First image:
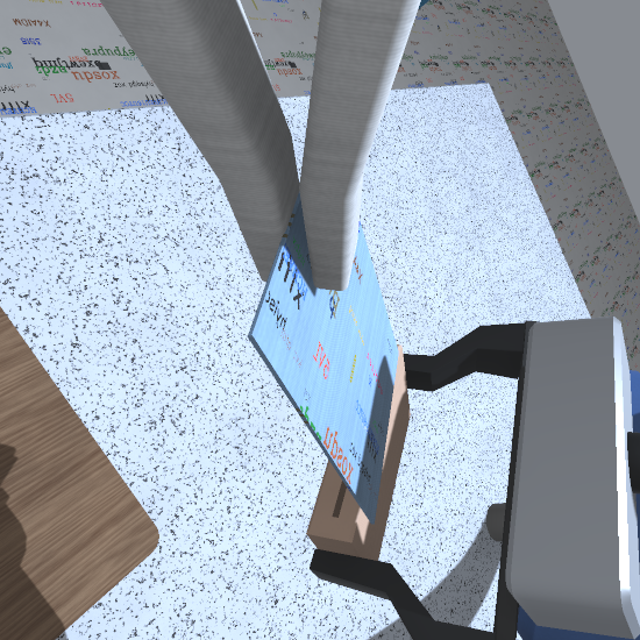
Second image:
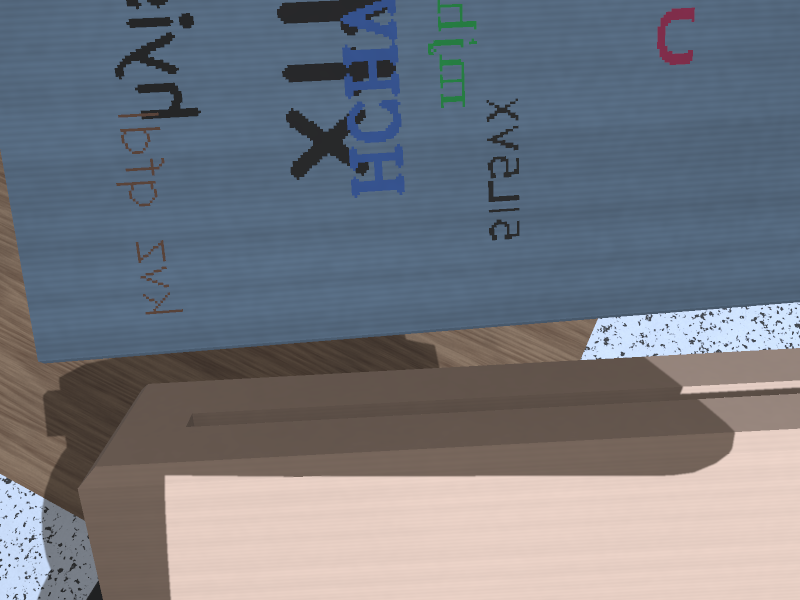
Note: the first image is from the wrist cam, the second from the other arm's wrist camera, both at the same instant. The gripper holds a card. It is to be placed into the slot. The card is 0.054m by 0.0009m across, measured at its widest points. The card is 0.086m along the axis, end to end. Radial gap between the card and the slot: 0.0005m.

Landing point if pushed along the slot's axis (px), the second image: (565, 487)
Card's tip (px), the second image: (568, 319)
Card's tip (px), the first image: (386, 429)
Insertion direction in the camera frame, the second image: [0.06, 0.94, 0.34]
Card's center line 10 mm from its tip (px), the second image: (569, 126)
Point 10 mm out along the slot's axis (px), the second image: (583, 263)
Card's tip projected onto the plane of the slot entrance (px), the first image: (389, 444)
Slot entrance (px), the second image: (579, 398)
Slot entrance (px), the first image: (359, 429)
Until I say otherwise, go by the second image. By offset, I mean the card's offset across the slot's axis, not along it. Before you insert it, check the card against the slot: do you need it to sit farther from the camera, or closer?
Farther
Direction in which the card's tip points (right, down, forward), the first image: [0.13, 0.61, 0.78]
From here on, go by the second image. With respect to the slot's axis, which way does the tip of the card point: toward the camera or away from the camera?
Toward
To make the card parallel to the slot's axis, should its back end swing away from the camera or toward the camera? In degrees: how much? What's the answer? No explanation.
5 degrees toward
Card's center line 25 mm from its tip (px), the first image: (368, 386)
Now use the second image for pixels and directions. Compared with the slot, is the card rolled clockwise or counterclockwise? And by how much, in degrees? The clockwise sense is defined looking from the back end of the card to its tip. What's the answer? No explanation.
6 degrees counterclockwise
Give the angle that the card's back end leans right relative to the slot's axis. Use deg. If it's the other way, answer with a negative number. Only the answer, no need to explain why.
-1
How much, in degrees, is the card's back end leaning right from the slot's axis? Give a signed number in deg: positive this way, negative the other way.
-1
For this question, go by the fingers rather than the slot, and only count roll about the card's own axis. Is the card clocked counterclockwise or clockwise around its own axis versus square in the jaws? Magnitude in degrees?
0 degrees
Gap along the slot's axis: 10.4 mm
